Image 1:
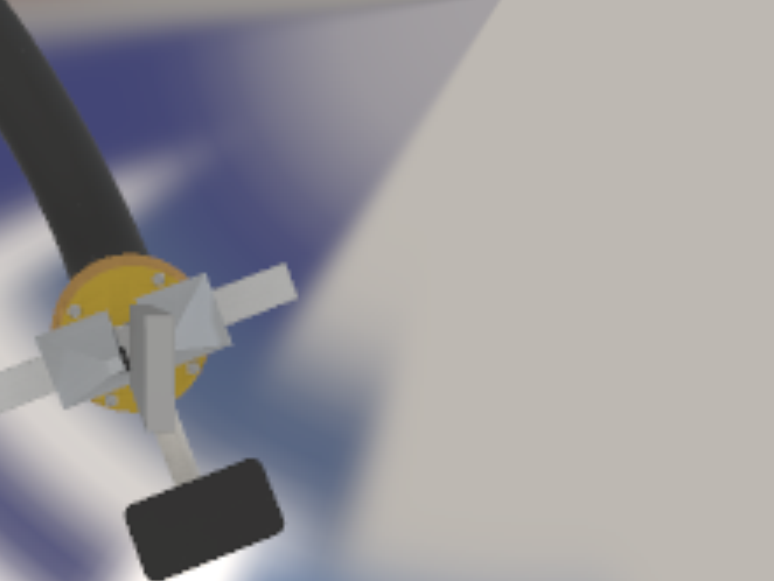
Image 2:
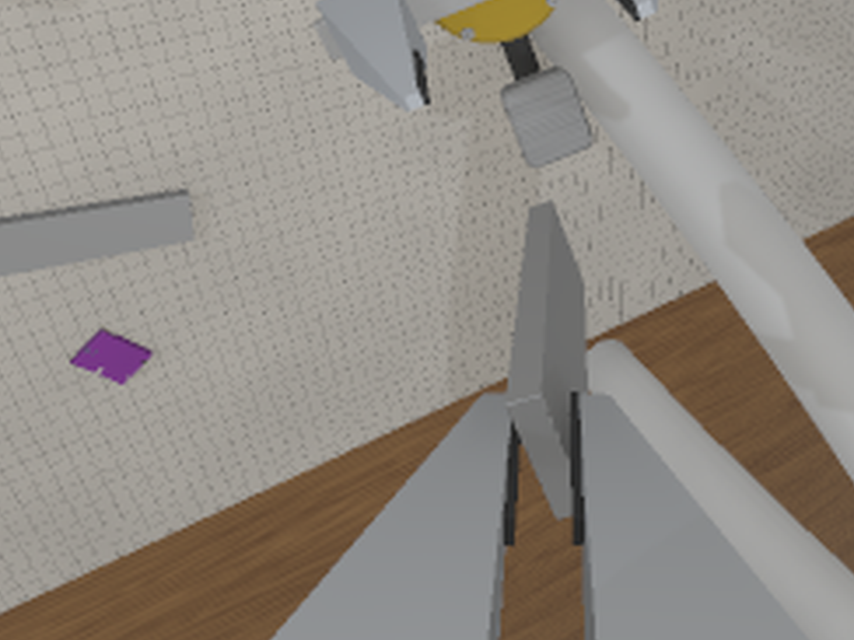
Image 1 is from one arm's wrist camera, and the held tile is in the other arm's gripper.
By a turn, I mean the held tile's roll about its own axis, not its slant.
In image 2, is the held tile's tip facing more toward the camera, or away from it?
Away
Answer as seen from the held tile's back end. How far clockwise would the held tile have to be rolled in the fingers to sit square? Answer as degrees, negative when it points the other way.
20.6
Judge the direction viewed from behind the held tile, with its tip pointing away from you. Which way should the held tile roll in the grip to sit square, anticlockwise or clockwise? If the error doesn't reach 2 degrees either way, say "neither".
Clockwise
